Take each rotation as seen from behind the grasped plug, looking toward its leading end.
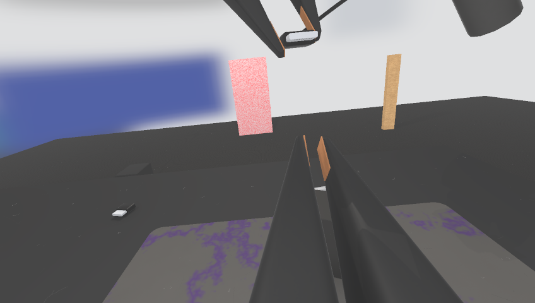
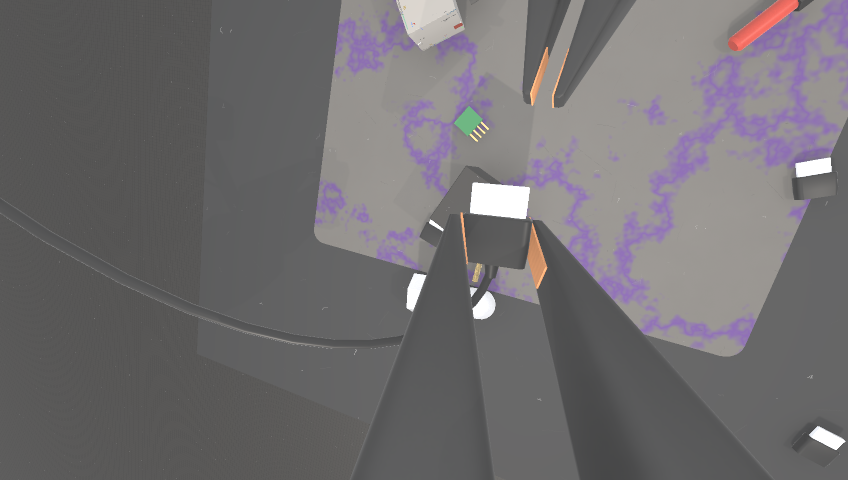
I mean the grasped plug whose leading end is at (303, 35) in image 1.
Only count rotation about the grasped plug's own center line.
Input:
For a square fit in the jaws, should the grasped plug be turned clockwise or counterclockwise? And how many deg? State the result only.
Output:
Clockwise, 18.3°
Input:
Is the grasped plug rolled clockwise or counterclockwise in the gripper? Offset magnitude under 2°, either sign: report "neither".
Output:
Counterclockwise
